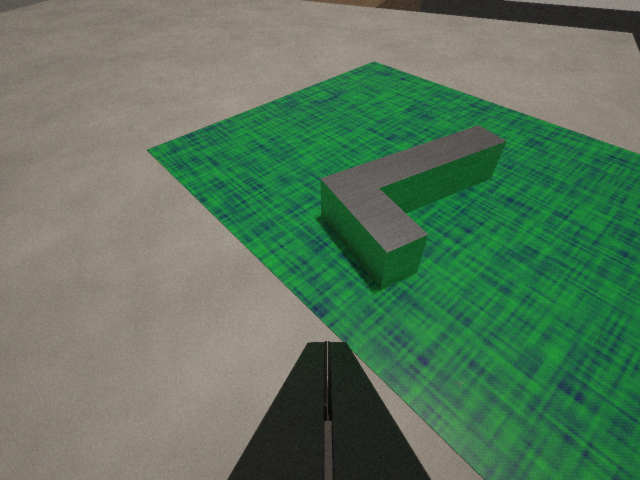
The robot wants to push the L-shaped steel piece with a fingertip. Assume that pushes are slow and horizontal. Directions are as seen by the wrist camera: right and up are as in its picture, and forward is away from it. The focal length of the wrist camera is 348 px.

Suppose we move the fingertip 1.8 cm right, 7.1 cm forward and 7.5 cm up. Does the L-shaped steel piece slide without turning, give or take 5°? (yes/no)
no

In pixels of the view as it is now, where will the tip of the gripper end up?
(354, 179)

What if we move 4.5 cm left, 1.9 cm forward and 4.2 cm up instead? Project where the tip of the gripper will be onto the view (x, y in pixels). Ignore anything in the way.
(221, 234)

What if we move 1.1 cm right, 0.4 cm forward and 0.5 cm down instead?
(356, 358)
